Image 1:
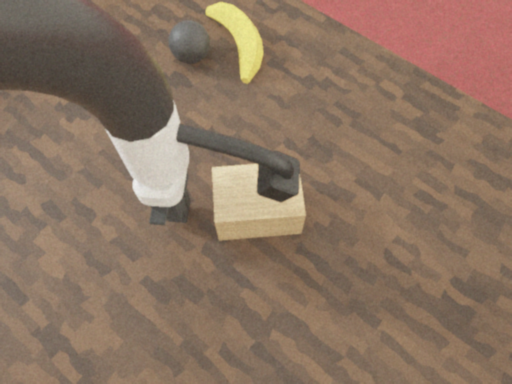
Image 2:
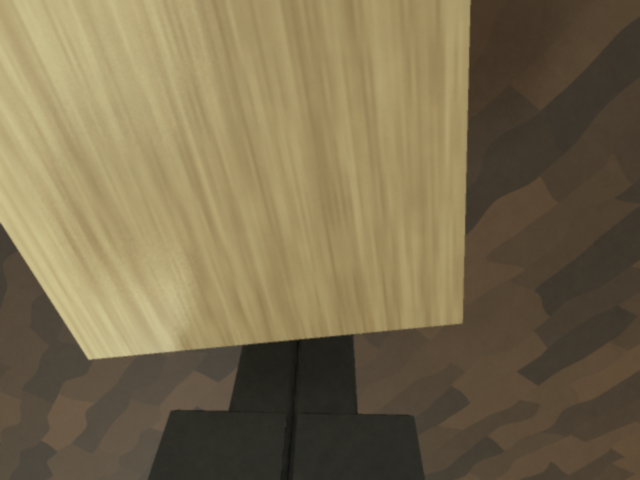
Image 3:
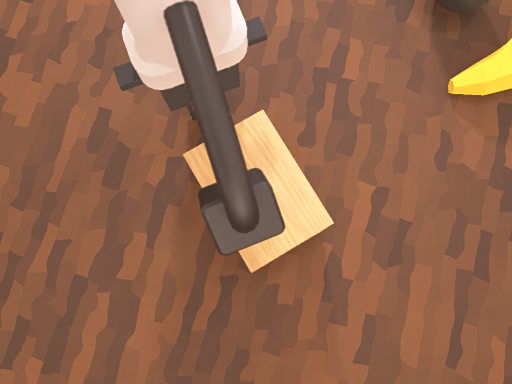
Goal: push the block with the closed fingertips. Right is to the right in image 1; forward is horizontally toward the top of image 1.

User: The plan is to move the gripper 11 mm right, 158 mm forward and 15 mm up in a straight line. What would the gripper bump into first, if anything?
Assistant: Nothing
